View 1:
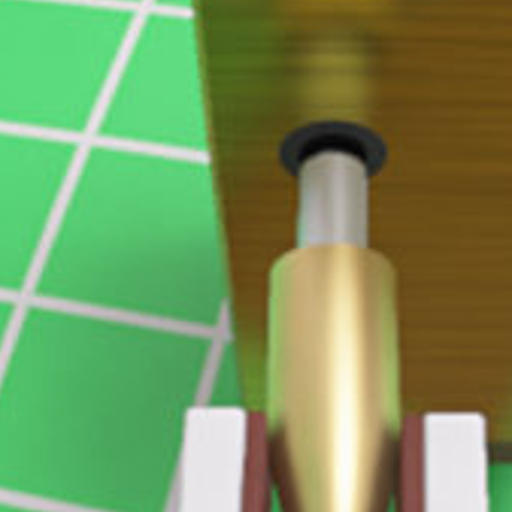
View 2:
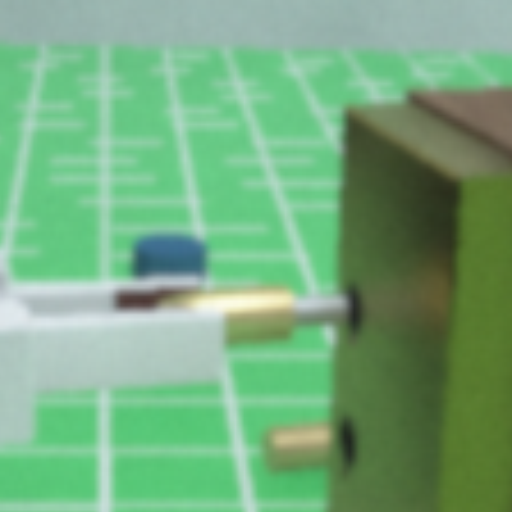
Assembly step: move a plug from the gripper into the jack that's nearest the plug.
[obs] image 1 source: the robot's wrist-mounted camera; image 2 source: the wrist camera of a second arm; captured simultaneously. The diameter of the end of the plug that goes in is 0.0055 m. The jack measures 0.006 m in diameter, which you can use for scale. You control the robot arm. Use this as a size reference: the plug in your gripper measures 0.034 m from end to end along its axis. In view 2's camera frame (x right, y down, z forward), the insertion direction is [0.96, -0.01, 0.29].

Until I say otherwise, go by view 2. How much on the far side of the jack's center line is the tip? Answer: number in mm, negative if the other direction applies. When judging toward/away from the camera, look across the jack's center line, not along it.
0
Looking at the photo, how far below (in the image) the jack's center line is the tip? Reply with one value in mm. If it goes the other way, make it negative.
0
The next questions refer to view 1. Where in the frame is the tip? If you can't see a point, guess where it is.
(332, 166)
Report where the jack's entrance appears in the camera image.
(332, 154)
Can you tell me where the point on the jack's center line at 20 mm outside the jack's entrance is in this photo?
(333, 363)
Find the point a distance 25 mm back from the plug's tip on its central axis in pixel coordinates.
(334, 439)
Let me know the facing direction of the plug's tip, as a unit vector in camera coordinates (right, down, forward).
[-0.04, -0.91, 0.42]
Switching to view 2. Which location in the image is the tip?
(346, 309)
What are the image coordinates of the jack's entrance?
(353, 309)
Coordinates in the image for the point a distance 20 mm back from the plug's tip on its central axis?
(235, 316)
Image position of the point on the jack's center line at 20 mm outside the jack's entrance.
(243, 316)
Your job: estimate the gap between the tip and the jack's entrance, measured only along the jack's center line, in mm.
1 mm
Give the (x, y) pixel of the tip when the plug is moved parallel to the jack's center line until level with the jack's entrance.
(353, 308)
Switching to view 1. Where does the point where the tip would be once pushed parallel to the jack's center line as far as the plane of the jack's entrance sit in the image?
(332, 154)
